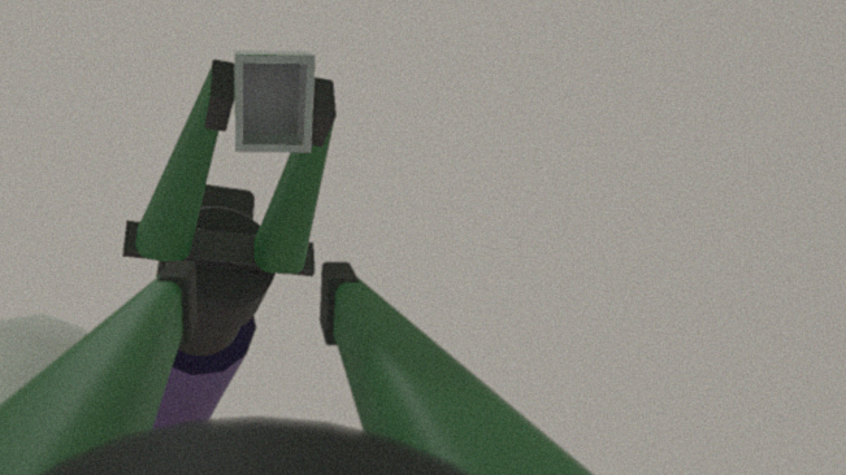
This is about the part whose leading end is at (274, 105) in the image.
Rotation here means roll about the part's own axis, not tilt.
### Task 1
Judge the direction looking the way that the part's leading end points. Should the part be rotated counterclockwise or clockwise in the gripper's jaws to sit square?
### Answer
counterclockwise
